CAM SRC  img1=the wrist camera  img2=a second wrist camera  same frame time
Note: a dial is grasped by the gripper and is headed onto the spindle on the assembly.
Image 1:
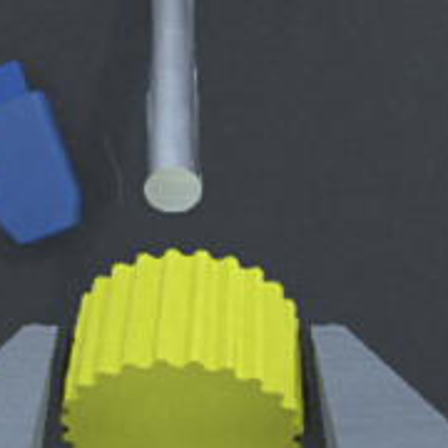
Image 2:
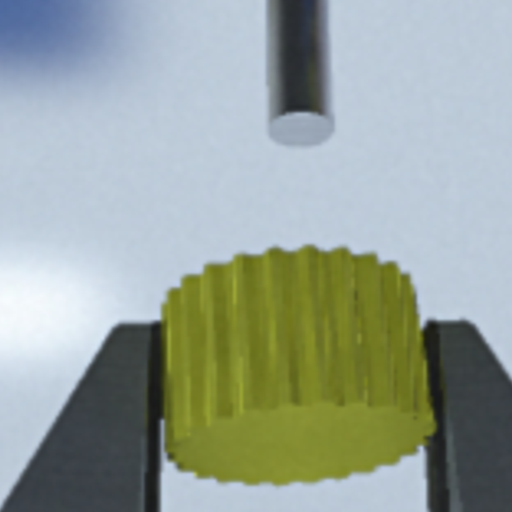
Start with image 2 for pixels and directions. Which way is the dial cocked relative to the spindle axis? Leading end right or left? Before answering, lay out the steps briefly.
Leading end at [288, 304]
10 mm back along its center line: [296, 403]
If it were straight, that would be at [288, 405]
The difference has a component of 8.2 px right
At about 11.04 px/mm, that's 8.2 / 11.04 = 0.7 mm
Its tail end leans asin(0.7 / 10) = 4° that way, so its leading end points left
Final answer: left
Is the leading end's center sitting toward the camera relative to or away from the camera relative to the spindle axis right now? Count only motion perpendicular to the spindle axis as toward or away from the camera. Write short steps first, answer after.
Image 2: leading end at [288, 304], spindle at [300, 130]
Image 1: leading end at [188, 328], spindle at [173, 189]
Let g be the gap along the axis, d the offset away from image 2's camera, and s the offset to the right in image 2
s ≈ -1.4 mm
In image 2 it looks 16.3 mm out along the axis: 0.86 g + 0.51 d = 16.3
In image 1 it looks 15.3 mm out along the axis: 0.61 g - 0.79 d + 0.04 s = 15.3
Solving: g = 20.9 mm, d = -3.3 mm
Final answer: toward
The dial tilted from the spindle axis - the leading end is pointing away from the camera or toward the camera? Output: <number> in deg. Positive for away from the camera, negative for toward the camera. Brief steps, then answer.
Leading end at [288, 304]
10 mm back along its center line: [296, 403]
If it were straight, that would be at [288, 405]
The difference has a component of 1.3 px toward the camera
At about 3.31 px/mm, that's 1.3 / 3.31 = 0.4 mm
Its tail end leans asin(0.4 / 10) = 2° that way, so its leading end points away from the camera
Final answer: +2
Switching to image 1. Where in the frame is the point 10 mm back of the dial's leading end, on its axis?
[182, 401]
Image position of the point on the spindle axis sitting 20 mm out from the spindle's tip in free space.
[173, 301]
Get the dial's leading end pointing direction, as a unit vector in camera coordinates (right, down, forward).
[0.06, -0.56, 0.83]
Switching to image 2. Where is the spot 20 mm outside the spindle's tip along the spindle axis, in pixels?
[303, 307]
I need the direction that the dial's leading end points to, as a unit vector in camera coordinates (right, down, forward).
[-0.04, -0.79, 0.61]
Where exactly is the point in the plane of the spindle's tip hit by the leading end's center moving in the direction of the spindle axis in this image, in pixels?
[286, 114]
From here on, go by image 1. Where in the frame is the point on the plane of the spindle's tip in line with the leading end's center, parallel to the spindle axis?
[185, 209]
